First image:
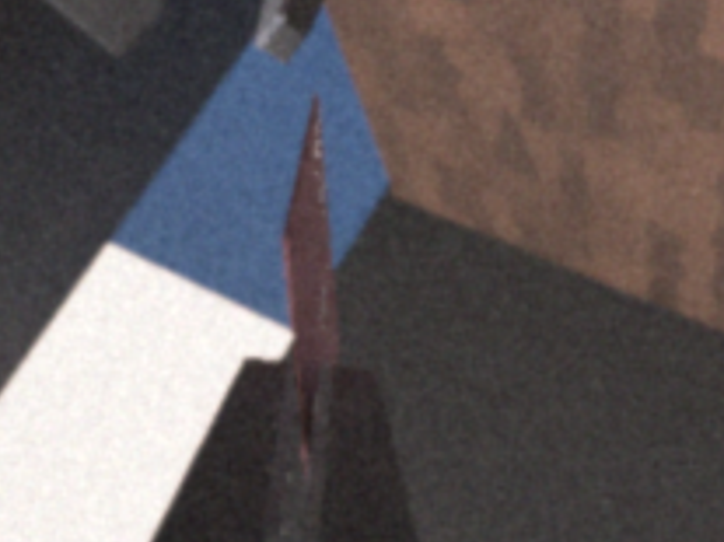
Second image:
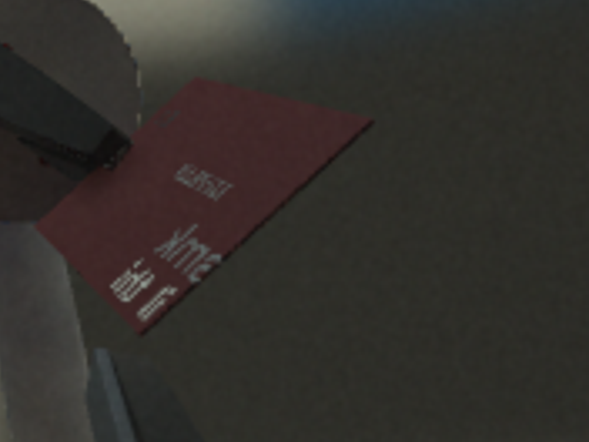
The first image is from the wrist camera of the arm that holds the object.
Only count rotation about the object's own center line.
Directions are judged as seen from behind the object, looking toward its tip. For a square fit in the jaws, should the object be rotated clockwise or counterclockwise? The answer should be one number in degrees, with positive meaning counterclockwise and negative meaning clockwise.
-11

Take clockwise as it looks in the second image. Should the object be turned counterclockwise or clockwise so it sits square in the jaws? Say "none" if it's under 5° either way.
Counterclockwise

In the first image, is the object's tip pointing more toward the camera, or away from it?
Away

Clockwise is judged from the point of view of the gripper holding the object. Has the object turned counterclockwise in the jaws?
Yes
